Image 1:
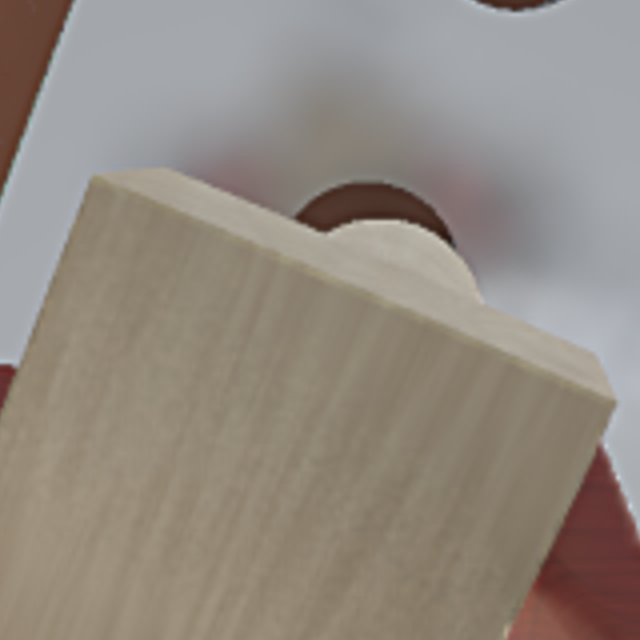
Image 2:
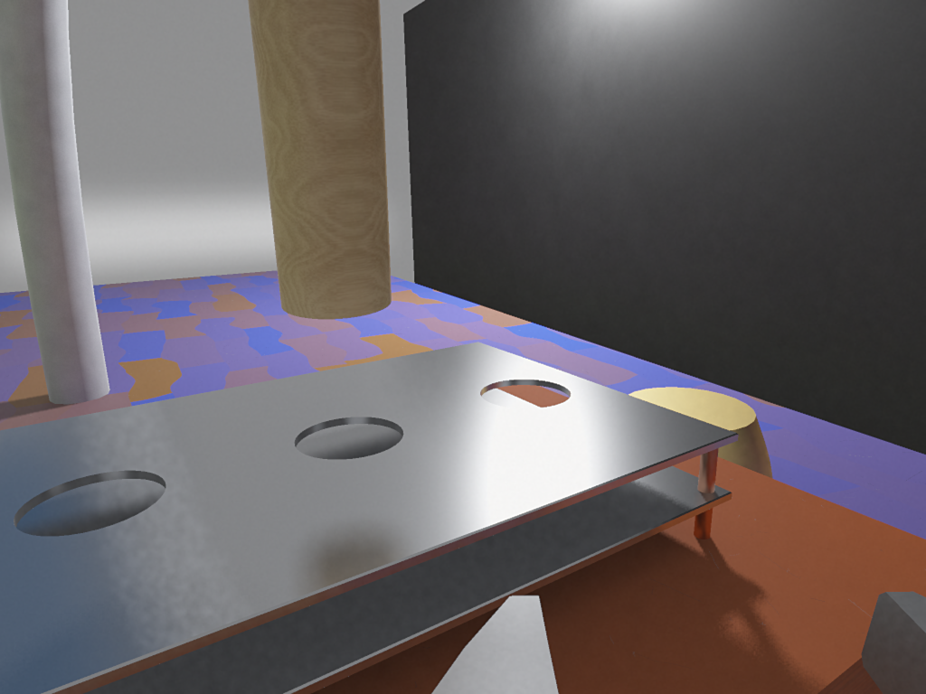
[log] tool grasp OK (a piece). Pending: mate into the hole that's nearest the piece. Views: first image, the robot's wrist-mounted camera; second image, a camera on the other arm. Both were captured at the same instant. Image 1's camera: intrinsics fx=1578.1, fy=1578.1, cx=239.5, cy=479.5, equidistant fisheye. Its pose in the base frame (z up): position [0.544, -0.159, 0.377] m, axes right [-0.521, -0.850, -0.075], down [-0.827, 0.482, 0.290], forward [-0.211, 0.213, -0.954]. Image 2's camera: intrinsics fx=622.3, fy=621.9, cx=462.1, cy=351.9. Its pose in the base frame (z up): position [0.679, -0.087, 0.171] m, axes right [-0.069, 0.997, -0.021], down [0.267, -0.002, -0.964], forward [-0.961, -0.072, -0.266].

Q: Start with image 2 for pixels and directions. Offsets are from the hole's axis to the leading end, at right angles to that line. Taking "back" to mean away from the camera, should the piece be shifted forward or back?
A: forward

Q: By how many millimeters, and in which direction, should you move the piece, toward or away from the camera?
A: 1.9 mm toward the camera

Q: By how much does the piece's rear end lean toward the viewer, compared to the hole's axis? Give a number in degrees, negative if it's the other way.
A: 7

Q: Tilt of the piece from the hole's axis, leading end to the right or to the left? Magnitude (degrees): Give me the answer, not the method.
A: 0°

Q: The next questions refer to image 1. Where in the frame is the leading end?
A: (380, 322)

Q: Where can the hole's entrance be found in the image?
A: (367, 273)

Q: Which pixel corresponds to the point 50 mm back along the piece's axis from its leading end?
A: (351, 369)

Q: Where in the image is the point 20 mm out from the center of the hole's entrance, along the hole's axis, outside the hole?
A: (368, 292)

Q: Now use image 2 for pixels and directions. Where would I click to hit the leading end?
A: (337, 301)

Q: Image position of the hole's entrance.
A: (349, 436)

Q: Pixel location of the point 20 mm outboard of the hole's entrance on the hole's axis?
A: (345, 374)

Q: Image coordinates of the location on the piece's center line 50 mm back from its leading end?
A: (324, 121)

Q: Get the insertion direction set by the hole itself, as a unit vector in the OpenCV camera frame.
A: [0.02, 0.96, 0.27]

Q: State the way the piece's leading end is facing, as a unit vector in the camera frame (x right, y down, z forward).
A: [0.00, 0.93, 0.37]

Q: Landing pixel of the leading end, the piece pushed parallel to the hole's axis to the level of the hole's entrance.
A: (347, 434)

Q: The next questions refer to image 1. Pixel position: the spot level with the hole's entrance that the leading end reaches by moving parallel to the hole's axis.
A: (377, 277)
